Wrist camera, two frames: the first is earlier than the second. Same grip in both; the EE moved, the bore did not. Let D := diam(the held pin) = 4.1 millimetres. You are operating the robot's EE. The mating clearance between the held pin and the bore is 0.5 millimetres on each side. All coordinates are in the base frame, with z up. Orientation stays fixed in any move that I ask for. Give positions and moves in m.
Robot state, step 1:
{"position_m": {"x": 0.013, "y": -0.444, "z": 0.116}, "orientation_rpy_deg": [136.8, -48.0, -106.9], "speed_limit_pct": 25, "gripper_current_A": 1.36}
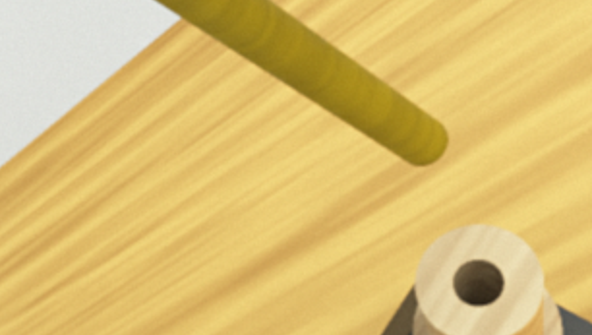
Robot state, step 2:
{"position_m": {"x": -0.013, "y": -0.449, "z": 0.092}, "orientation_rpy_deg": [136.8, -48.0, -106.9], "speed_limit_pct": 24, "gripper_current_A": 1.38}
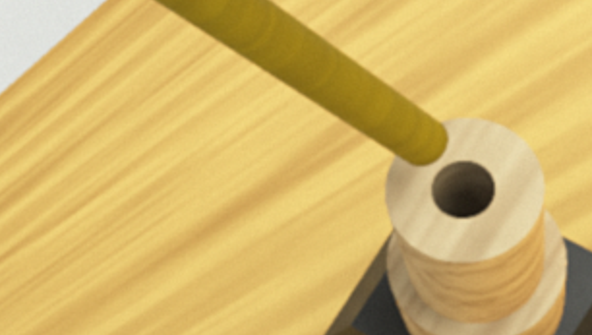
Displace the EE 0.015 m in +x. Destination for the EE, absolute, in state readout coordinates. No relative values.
{"x": 0.002, "y": -0.449, "z": 0.092}
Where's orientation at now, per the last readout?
[136.8, -48.0, -106.9]
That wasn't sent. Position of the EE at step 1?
{"x": 0.013, "y": -0.444, "z": 0.116}
